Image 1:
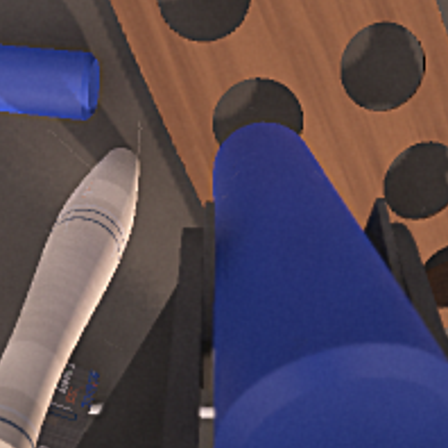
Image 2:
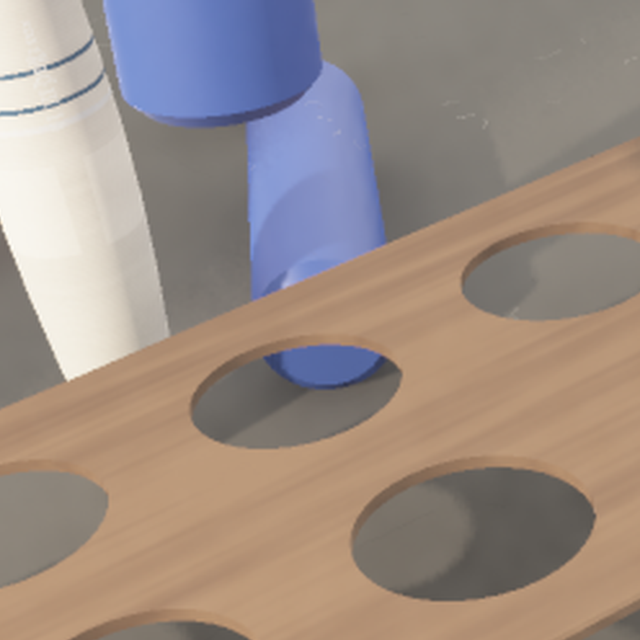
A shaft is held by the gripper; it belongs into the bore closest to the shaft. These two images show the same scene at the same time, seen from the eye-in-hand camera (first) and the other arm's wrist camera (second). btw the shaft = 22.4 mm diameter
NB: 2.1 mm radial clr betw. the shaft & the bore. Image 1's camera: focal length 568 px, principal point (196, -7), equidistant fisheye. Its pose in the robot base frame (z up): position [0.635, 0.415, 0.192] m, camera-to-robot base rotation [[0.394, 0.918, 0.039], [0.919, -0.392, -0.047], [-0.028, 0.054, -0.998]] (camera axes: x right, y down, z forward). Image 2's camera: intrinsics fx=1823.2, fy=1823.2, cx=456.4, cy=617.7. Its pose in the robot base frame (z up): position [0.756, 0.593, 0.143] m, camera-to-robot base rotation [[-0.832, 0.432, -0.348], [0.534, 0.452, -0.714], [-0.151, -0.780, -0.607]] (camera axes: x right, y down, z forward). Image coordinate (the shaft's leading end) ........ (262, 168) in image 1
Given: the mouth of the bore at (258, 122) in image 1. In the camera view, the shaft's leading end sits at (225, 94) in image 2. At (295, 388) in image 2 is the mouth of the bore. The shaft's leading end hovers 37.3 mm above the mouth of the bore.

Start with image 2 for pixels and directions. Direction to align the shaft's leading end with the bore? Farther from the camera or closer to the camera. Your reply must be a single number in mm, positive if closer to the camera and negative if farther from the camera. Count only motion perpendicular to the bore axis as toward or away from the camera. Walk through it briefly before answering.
Image 2: tip at (225, 94), bore at (295, 388)
Image 1: tip at (262, 168), bore at (258, 122)
Let g be the gap along the axis, d the offset away from image 2's camera, and s the offset to the right in image 2
s ≈ 0.0 mm
In image 2 it looks 33.4 mm out along the axis: 0.87 g + 0.49 d = 33.4
In image 1 it looks -1.8 mm across the axis (right is positive): -0.97 d + 0.26 s = -1.8
Solving: g = 37.3 mm, d = 1.9 mm
Answer: 1.9
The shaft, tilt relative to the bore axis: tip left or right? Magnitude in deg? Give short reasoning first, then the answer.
Tip at (225, 94)
10 mm back along its center line: (210, 5)
If it were straight, that would be at (203, 6)
The difference has a component of 6.3 px right
At about 9.26 px/mm, that's 6.3 / 9.26 = 0.7 mm
Its rear end leans asin(0.7 / 10) = 4° that way, so its tip points left
Answer: left, 4 deg
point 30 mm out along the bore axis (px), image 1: (267, 157)
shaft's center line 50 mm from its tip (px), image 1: (291, 265)
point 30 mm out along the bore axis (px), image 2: (241, 161)
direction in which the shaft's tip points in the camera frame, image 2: [0.08, 0.79, 0.60]
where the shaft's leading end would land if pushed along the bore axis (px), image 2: (293, 381)
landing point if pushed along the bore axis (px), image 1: (251, 122)
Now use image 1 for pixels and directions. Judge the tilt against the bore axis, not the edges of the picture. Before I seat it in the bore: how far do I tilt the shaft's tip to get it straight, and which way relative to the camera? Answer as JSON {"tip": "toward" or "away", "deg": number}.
{"tip": "toward", "deg": 4}
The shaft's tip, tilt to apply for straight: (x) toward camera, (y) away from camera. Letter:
x
